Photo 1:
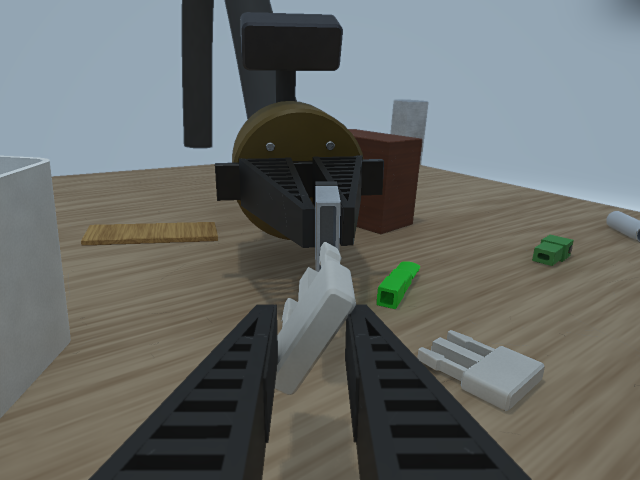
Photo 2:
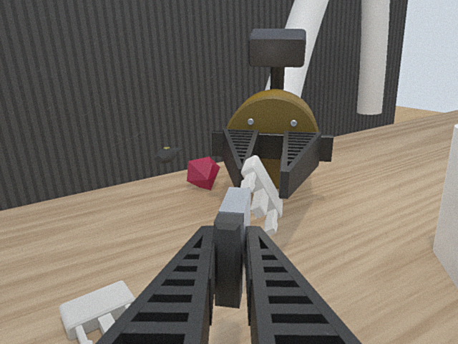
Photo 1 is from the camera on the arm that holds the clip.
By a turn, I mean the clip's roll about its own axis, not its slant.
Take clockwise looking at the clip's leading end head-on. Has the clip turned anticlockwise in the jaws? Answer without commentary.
yes
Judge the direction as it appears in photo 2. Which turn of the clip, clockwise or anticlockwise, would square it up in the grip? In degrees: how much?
30° clockwise
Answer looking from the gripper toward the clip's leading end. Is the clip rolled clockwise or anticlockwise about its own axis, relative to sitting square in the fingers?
clockwise
